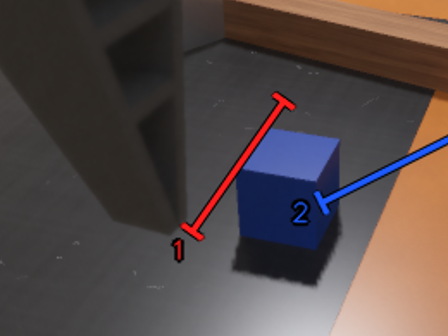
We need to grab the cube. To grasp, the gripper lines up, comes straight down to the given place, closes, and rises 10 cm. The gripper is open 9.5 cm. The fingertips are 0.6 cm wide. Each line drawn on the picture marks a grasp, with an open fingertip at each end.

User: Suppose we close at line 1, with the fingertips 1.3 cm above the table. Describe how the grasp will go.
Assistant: The fingers miss it, and close on air.
